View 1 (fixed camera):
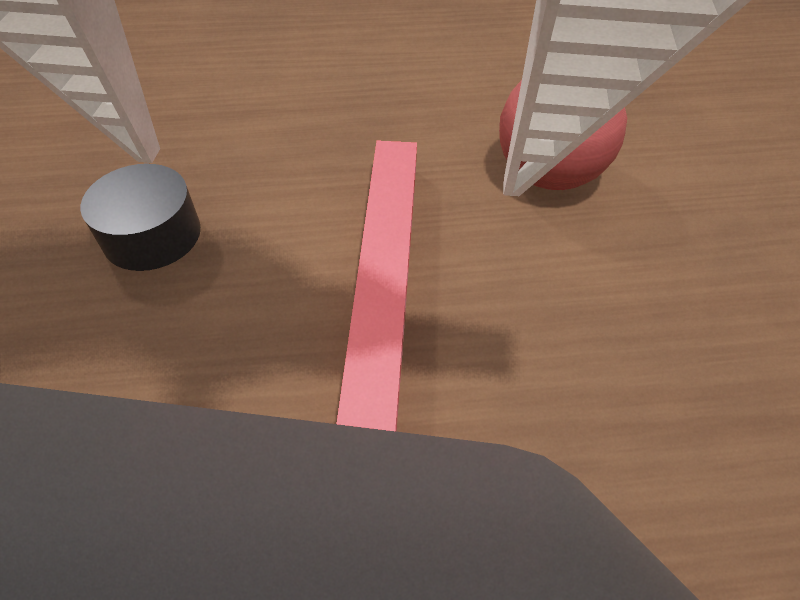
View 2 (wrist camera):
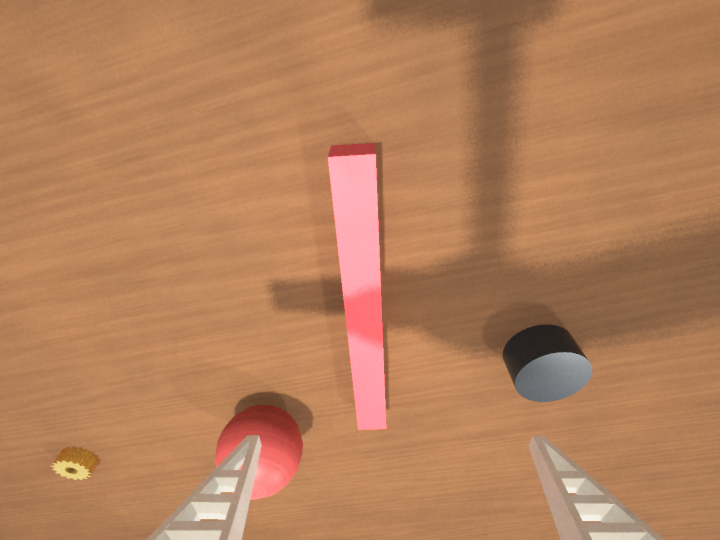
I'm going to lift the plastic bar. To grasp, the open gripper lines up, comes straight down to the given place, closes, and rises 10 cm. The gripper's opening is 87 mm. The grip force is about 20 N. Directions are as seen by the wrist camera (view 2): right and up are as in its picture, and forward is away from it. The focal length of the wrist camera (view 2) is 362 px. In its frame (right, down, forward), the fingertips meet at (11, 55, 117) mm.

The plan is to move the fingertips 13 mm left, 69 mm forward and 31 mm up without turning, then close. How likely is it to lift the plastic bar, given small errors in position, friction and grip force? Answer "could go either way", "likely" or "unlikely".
could go either way

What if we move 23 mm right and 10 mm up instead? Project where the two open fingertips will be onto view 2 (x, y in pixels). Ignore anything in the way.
(332, 410) and (603, 410)

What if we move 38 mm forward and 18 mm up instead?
(284, 355) and (488, 355)

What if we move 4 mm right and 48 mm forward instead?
(297, 390) and (489, 391)

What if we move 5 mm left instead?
(243, 440) and (513, 440)

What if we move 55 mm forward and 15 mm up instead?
(292, 354) and (475, 354)

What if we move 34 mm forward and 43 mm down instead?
(282, 504) and (492, 505)

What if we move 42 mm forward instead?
(286, 395) and (485, 395)
